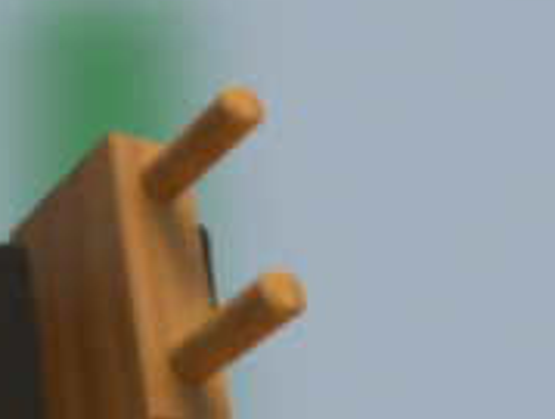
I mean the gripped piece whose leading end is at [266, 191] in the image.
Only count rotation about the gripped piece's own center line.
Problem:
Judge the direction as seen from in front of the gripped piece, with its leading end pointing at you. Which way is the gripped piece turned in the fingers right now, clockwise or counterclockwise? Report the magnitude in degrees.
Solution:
clockwise, 17.0 degrees
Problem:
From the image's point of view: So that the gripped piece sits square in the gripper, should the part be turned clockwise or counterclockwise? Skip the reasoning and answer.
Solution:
counterclockwise
